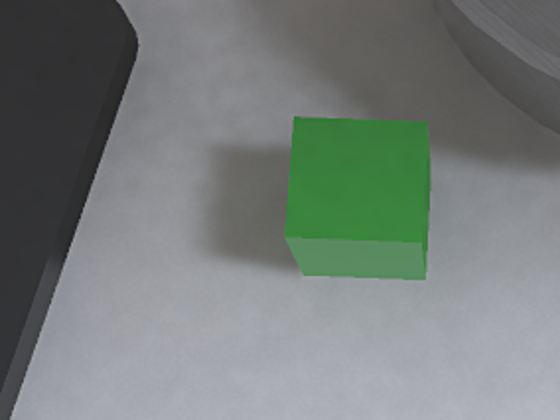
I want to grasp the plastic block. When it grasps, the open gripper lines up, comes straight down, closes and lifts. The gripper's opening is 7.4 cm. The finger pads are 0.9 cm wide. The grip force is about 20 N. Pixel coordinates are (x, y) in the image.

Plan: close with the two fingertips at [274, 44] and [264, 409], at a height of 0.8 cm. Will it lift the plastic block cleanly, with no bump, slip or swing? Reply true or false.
false
